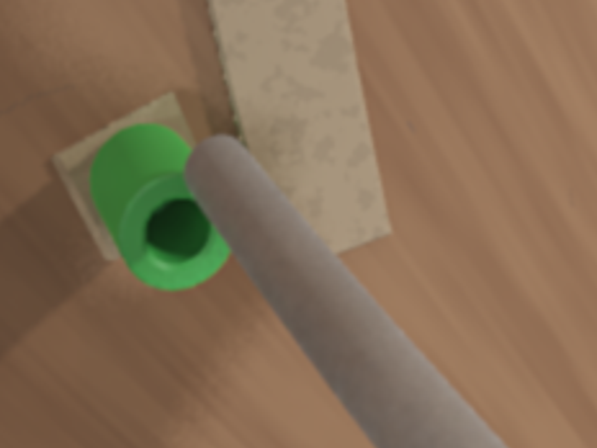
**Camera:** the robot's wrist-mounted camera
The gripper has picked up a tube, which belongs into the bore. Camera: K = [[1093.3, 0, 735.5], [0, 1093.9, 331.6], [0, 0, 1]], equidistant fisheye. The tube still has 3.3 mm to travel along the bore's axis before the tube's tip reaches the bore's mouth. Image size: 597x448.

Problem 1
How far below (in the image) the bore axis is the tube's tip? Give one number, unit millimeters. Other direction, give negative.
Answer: -7.4
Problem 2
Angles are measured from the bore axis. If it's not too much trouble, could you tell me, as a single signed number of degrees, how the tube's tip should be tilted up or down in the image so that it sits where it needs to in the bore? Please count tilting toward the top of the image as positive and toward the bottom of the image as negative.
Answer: -6.0°
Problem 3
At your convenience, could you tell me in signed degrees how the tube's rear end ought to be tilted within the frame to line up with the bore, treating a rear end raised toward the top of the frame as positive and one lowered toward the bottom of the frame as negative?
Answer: +6.0°
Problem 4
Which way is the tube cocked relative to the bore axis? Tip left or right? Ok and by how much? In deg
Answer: 0.7° left
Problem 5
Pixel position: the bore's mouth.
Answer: (179, 233)
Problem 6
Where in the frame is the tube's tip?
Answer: (216, 168)
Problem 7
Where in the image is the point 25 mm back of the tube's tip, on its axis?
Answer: (298, 275)
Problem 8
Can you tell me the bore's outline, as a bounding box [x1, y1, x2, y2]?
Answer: [146, 199, 212, 266]
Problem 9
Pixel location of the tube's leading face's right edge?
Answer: (247, 156)
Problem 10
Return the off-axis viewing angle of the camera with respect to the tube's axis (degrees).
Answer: 30.4
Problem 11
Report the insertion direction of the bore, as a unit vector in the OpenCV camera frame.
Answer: [-0.65, -0.43, 0.63]
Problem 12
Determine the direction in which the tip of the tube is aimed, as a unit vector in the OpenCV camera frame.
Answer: [-0.66, -0.51, 0.56]
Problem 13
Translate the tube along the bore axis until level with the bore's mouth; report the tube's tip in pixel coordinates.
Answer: (208, 159)
